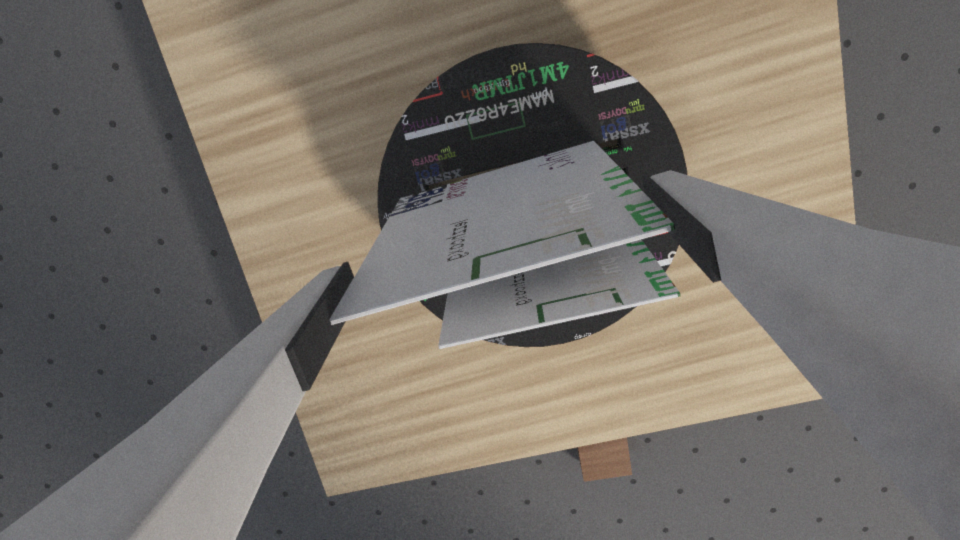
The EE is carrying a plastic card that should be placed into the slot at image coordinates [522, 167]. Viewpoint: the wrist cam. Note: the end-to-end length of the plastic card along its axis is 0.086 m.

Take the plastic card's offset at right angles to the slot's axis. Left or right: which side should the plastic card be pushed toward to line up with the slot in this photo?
right
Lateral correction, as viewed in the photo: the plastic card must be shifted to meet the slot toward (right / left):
Right
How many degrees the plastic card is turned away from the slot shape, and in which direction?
3° counterclockwise
